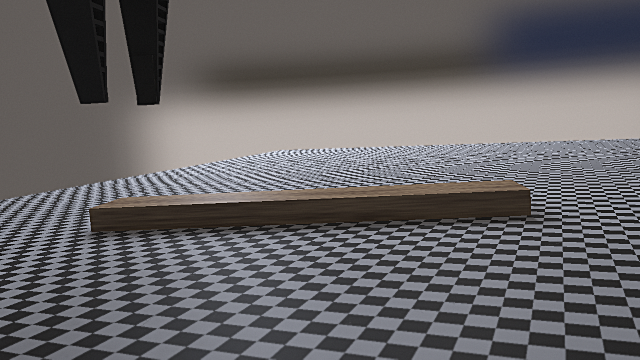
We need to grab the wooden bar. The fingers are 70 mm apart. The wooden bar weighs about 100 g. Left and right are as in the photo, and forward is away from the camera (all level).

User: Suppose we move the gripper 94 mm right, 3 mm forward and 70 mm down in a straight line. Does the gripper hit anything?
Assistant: No.
